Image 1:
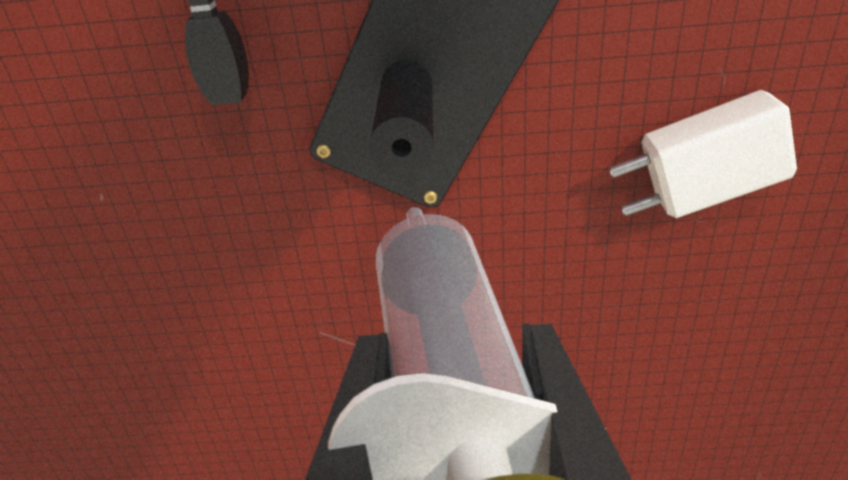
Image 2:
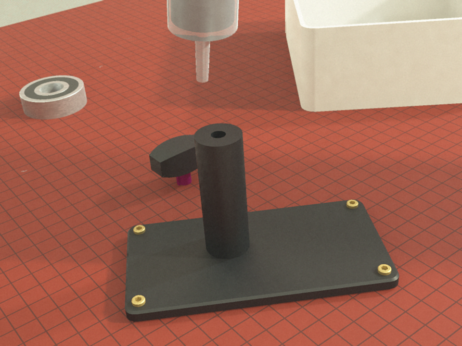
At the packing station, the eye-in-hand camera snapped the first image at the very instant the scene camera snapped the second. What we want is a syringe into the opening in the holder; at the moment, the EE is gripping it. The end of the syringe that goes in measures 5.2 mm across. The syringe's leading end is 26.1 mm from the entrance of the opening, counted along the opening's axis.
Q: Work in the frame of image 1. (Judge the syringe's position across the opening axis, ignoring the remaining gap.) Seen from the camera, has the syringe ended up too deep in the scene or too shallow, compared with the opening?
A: Too deep
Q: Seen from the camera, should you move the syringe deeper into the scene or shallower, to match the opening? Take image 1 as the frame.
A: Shallower
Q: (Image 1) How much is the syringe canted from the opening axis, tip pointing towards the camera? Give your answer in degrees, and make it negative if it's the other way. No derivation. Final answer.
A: -2
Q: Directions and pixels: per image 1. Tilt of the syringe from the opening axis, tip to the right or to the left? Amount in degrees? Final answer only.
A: Left, 8 degrees
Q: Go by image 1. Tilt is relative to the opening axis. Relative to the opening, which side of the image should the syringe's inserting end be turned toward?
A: Right
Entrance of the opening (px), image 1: [401, 147]
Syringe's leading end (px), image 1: [414, 214]
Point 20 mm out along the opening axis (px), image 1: [399, 180]
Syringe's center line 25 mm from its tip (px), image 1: [428, 268]
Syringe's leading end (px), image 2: [202, 79]
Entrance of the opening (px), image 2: [218, 134]
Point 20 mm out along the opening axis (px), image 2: [214, 86]
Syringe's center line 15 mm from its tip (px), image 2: [202, 40]
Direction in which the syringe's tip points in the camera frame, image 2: [-0.03, 0.79, 0.62]
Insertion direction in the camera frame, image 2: [0.07, 0.85, 0.53]
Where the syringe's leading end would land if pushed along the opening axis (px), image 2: [208, 144]
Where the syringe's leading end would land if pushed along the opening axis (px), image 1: [415, 168]
